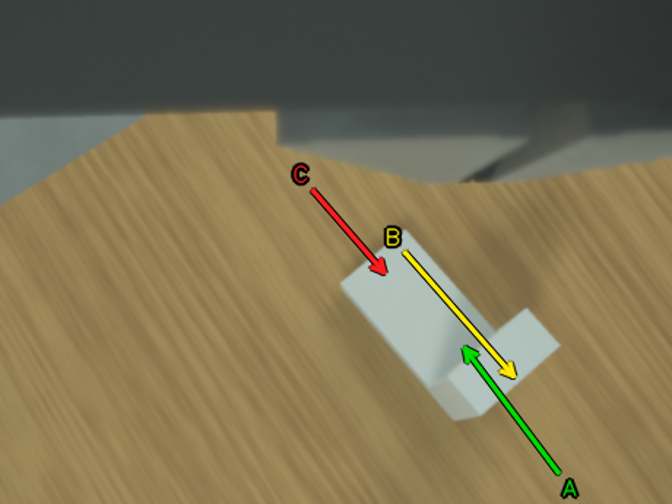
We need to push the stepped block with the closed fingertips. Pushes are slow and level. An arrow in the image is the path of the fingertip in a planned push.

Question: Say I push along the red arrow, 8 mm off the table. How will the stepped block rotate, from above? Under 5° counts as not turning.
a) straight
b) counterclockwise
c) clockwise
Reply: a
